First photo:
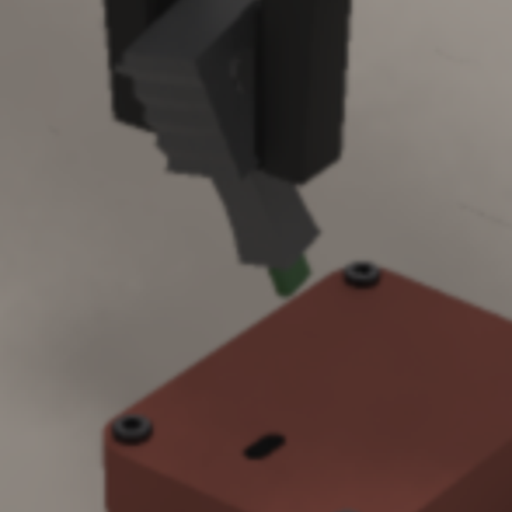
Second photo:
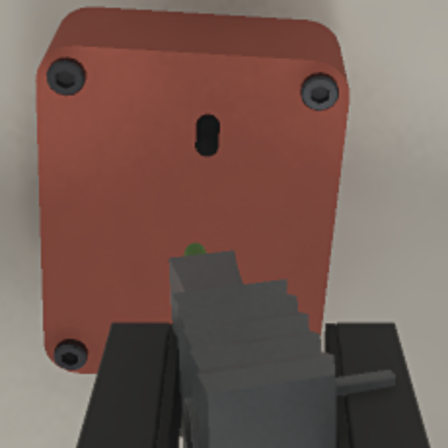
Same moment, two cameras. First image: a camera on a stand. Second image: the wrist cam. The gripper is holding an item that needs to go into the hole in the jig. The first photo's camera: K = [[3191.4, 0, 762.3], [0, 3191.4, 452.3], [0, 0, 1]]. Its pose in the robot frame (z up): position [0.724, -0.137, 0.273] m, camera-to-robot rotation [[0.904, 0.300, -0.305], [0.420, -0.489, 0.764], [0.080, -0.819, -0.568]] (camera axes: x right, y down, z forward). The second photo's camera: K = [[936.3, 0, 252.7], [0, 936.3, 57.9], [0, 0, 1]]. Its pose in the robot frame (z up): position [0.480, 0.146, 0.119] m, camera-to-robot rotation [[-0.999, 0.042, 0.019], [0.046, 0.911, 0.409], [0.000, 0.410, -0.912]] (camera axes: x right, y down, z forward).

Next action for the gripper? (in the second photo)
Swing the item's tail end 11.7 degrees to the left and 13.7 degrees away from the viewer, pivoting on its tip. Twist it 3.8 degrees clockwise, as seen from its tail end. Shift the item 7 mm toward the viewer. Then slide it straight in.
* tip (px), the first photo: (294, 283)
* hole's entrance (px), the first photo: (264, 446)
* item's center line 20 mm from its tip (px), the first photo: (254, 182)
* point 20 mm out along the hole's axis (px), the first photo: (263, 343)
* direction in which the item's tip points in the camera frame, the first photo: [0.22, 0.75, 0.62]
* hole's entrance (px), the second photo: (207, 135)
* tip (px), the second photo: (195, 265)
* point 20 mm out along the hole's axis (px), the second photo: (201, 196)
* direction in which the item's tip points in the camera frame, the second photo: [-0.22, -0.20, 0.95]
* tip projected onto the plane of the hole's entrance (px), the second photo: (203, 171)
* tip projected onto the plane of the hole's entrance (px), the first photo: (295, 426)
